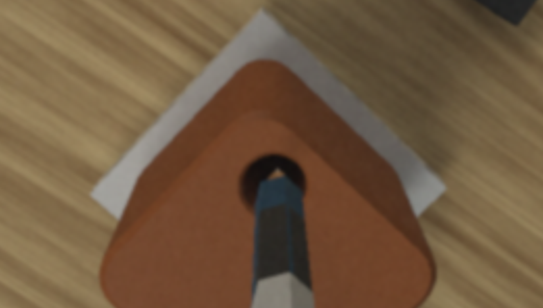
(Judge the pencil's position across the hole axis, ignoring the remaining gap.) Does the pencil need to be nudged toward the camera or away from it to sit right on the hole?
Away from it

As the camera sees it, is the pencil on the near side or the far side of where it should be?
the near side

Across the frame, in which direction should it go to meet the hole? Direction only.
left

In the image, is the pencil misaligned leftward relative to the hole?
No

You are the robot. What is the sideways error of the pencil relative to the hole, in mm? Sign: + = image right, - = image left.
+0.8 mm
